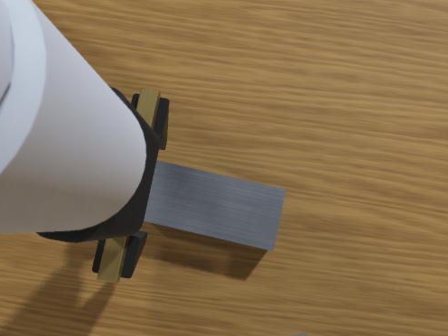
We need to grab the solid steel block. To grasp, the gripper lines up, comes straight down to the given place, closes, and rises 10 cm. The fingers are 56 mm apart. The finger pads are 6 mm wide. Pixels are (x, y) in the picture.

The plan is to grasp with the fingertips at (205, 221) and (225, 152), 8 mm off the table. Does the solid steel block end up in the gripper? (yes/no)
no
